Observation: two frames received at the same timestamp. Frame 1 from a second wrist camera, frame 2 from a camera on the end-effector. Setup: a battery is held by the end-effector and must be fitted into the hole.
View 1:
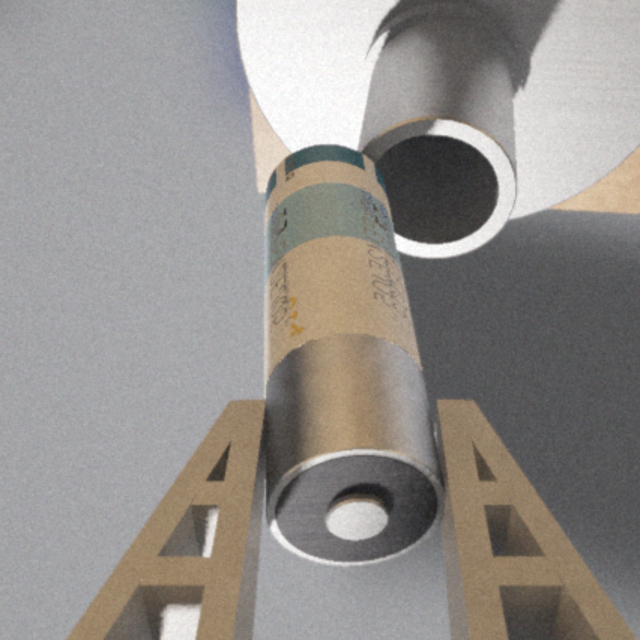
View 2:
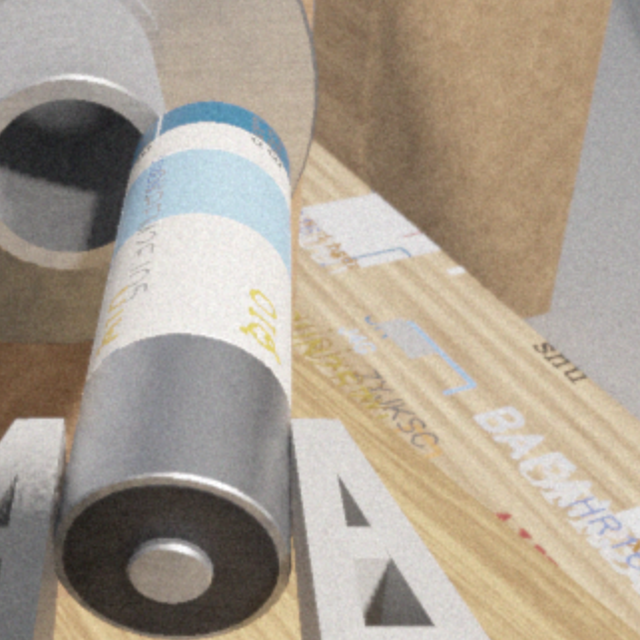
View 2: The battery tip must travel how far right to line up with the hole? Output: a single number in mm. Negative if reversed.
-18.6
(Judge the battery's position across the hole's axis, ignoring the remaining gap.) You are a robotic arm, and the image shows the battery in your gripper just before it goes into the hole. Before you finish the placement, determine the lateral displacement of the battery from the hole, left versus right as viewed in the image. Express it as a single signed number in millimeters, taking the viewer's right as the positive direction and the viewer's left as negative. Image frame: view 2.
+18.6 mm
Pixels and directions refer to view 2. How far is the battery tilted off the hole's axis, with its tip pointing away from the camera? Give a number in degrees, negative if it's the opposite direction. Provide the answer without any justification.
-1
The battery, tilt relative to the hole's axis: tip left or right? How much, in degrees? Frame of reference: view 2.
right, 11°
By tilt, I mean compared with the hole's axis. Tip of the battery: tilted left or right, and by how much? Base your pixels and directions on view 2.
Right by 11°
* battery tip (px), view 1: (325, 196)
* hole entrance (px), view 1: (433, 192)
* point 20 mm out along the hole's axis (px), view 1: (428, 262)
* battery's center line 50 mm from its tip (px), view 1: (345, 393)
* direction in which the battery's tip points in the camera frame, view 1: [-0.07, -0.64, 0.76]
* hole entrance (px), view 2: (71, 178)
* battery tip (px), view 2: (211, 172)
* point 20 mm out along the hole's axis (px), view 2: (76, 253)
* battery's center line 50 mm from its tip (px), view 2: (185, 415)
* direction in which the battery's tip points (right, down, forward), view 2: [0.07, -0.60, 0.80]
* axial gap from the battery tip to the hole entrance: 1.9 mm
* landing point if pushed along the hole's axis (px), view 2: (209, 165)
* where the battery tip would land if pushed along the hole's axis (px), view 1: (327, 190)
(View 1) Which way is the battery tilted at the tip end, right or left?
Left
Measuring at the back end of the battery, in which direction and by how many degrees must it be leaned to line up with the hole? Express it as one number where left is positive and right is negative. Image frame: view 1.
+10°
